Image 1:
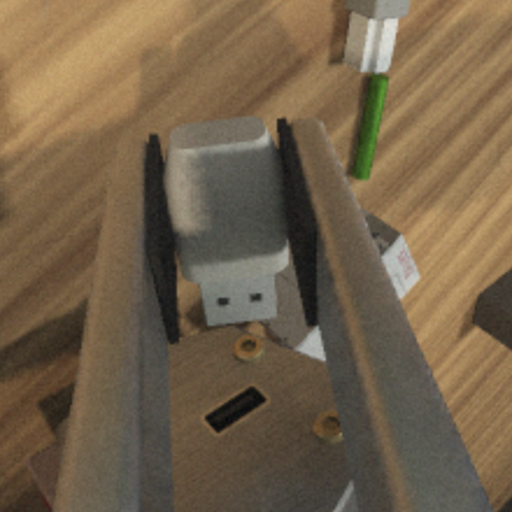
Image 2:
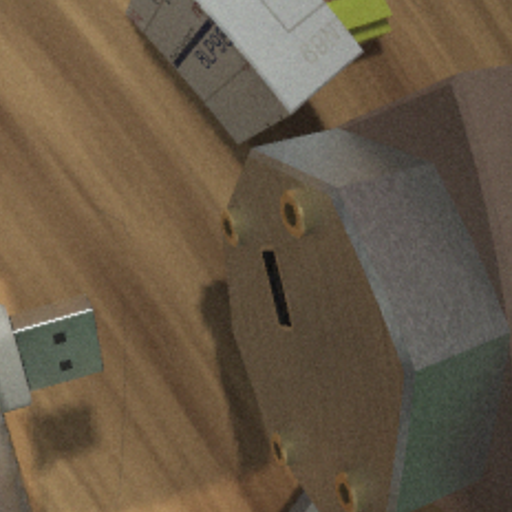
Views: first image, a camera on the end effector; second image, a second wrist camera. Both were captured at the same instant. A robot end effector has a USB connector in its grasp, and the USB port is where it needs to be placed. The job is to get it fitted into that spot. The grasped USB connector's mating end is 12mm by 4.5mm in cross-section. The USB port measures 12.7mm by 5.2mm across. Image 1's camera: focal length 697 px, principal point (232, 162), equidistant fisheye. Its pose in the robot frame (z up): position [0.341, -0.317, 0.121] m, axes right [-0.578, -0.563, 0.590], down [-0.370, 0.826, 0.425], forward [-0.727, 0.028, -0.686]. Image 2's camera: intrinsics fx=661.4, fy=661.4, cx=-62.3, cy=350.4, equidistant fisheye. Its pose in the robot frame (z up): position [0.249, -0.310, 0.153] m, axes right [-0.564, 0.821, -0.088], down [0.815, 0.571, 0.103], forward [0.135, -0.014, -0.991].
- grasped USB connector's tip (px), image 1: (241, 312)
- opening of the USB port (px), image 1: (235, 409)
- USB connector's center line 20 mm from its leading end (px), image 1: (229, 223)
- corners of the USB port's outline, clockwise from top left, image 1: (202, 417), (252, 385), (267, 400), (217, 434)
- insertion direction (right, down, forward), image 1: [0.10, 0.81, 0.58]
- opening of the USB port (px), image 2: (276, 288)
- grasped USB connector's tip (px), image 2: (95, 332)
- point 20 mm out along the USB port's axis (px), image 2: (167, 320)
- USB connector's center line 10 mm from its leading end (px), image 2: (32, 351)
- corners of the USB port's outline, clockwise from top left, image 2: (261, 251), (273, 249), (292, 326), (279, 324)
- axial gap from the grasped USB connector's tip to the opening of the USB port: 32 mm
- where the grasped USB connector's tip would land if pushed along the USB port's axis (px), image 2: (284, 277)
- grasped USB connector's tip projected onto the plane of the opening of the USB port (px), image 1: (255, 417)
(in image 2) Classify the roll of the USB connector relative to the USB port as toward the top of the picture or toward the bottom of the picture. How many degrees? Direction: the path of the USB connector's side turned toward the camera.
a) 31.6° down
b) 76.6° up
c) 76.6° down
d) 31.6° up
a
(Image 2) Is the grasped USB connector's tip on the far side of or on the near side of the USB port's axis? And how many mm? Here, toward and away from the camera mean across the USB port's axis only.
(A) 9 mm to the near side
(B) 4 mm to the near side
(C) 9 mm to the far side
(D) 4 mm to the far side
B
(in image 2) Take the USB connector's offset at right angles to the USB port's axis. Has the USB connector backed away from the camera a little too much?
No
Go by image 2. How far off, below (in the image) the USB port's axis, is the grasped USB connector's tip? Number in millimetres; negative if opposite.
-1
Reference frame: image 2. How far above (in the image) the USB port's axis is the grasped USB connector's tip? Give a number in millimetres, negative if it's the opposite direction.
1
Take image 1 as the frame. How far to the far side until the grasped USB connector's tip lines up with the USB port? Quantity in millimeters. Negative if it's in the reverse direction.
3
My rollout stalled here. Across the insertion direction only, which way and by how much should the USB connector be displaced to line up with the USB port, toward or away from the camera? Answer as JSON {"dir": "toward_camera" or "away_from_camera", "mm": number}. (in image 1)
{"dir": "away_from_camera", "mm": 3}
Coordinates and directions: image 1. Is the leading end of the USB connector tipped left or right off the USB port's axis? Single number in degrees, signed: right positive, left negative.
0.0
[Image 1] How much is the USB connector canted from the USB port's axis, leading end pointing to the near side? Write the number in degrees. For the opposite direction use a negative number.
0.0
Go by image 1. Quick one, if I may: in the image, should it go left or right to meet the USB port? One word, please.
left
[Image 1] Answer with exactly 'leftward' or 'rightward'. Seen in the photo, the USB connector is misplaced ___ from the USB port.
rightward
